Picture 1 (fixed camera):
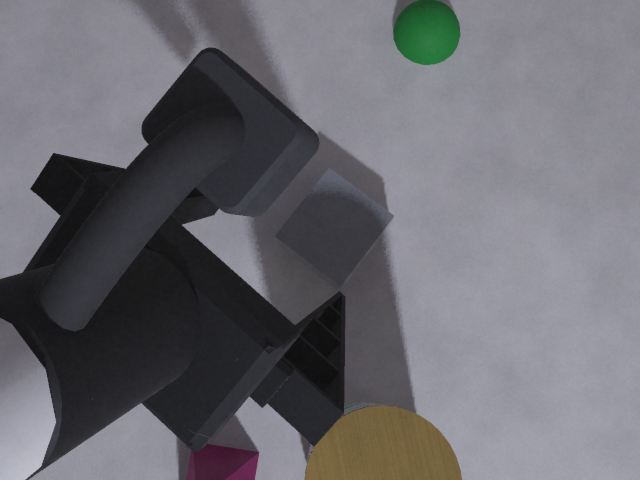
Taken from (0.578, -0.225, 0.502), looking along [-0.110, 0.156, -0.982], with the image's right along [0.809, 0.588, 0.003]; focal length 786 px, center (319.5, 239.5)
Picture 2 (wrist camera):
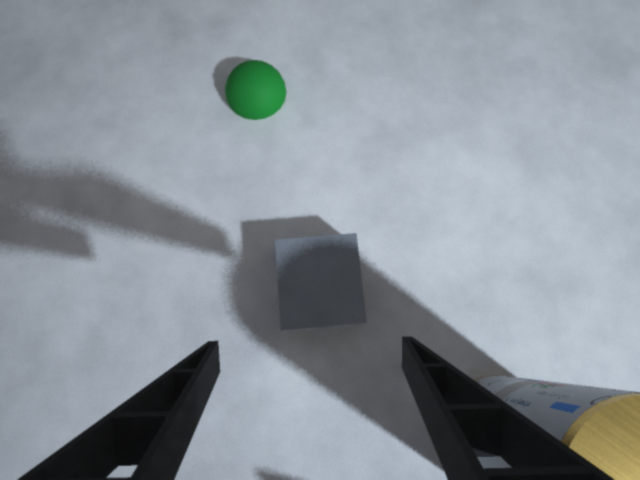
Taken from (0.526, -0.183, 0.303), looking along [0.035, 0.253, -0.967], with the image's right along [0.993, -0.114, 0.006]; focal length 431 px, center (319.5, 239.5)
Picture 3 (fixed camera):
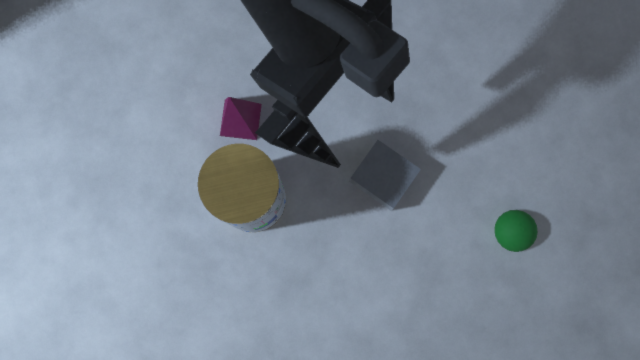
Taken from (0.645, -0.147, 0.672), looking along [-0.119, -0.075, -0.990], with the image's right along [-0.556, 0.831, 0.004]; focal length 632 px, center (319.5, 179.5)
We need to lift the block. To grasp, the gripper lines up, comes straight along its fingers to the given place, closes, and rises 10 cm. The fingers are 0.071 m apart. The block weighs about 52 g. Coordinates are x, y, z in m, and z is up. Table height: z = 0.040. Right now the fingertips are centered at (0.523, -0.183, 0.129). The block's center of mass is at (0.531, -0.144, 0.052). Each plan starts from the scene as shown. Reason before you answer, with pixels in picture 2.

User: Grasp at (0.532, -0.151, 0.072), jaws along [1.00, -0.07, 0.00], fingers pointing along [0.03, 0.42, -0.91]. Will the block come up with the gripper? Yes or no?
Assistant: Open fingertips: (256, 292) and (388, 286)
Their height above the table: 0.032 m
Way in: clear.
Between the pads: nothing. They close 0.005 m short of it.
Answer: No

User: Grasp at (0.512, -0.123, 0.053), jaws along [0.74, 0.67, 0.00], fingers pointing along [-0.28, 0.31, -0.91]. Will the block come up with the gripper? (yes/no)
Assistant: Open fingertips: (242, 296) and (323, 209)
Their height above the table: 0.013 m
Way in: clear.
The fingers overlap it by 0.016 m from their tips.
They meet a corner or a slope.
That's too steep for friction to hold.
Answer: no

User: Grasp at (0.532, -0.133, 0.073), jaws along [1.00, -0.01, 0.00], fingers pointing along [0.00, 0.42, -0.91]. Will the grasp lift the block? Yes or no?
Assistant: Open fingertips: (253, 264) and (382, 251)
Their height above the table: 0.033 m
Way in: clear.
Between the pads: nothing. They close 0.006 m short of it.
Answer: No

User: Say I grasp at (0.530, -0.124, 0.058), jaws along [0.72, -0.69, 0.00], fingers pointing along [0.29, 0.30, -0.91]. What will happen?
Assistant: Open fingertips: (266, 212) and (362, 284)
Their height above the table: 0.018 m
Way in: a finger hits the block at (356, 299).
Answer: A finger hits the block on the way in.

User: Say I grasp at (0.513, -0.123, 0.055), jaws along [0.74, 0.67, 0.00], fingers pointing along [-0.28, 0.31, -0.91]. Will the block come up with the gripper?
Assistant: Open fingertips: (242, 297) and (324, 209)
Their height above the table: 0.015 m
Way in: clear.
The fingers overlap it by 0.014 m from their tips.
They meet a corner or a slope.
That's too steep for friction to hold.
Answer: No.
